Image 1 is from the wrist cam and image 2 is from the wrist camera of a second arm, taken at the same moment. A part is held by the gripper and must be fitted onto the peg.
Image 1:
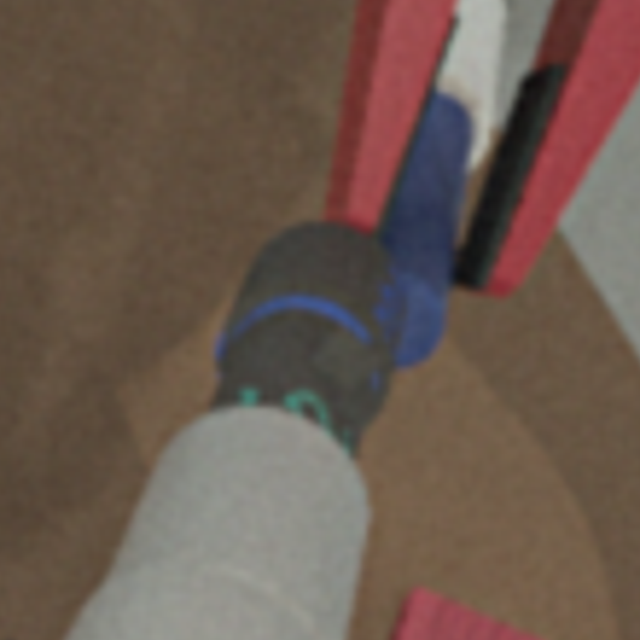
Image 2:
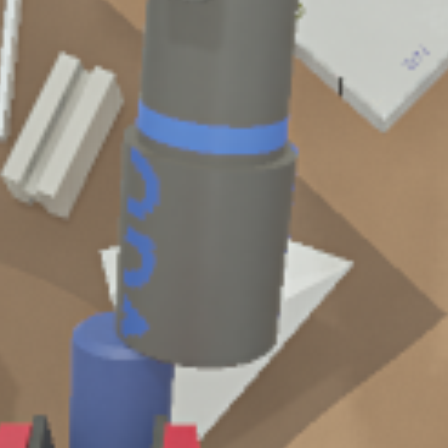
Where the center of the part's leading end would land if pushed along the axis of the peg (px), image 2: [195, 335]
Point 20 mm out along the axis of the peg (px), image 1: [372, 410]
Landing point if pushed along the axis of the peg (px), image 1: [325, 299]
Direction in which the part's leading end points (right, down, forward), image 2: [-0.13, 0.86, 0.50]
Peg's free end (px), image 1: [392, 323]
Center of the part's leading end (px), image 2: [195, 333]
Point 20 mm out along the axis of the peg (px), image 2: [138, 83]
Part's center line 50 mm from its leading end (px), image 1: [245, 552]
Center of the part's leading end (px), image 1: [325, 300]
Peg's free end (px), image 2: [125, 329]
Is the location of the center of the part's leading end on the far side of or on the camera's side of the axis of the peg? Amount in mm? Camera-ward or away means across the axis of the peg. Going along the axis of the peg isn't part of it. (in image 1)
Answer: Camera's side, 0.4 mm
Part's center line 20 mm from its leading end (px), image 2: [215, 90]
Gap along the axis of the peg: 0.2 mm
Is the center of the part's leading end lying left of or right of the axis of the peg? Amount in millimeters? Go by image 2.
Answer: Right, 5.8 mm
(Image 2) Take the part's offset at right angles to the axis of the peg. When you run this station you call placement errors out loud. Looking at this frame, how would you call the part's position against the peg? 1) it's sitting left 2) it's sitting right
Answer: 2
